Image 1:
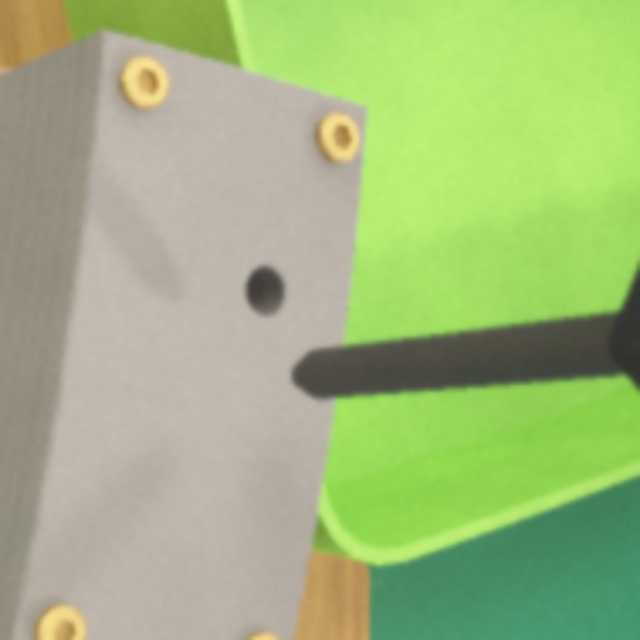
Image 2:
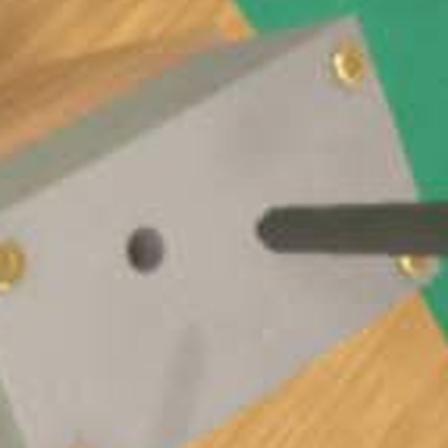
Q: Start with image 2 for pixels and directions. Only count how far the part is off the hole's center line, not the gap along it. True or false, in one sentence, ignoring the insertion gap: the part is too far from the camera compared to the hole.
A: True, it is too far from the camera.

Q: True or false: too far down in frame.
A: False

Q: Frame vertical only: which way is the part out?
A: Toward the top

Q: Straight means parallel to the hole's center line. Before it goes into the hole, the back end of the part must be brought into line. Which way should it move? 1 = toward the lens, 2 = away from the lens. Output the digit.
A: 2

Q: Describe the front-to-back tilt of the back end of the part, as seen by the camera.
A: Leaning toward the camera
